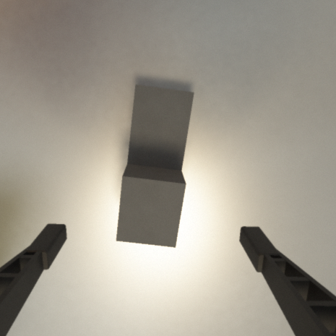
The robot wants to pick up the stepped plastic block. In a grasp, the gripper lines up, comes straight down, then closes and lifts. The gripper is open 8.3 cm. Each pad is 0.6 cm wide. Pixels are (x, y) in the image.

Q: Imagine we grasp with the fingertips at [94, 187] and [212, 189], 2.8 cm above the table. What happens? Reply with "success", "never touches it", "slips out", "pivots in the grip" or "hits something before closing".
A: success
